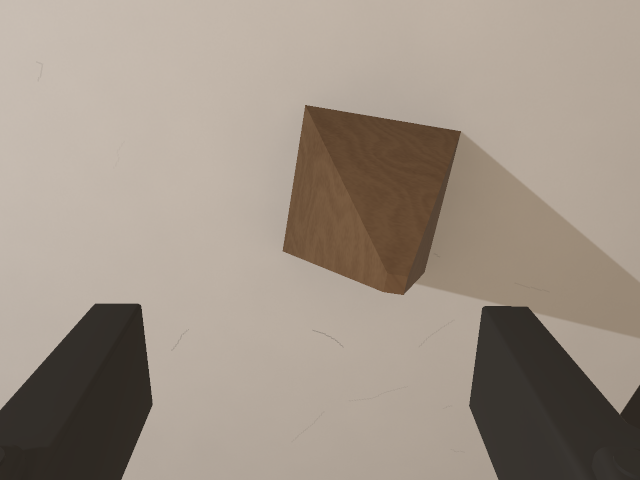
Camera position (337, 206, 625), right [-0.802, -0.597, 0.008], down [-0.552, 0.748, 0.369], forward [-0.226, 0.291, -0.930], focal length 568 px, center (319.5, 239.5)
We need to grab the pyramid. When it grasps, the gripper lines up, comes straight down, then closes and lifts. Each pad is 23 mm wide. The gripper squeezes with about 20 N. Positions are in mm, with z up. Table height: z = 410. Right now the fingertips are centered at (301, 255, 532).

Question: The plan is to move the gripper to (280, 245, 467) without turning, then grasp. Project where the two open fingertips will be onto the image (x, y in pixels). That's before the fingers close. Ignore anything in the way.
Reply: (283, 248) and (492, 250)

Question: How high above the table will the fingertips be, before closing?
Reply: 57 mm

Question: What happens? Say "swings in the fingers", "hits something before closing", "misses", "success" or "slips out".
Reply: success
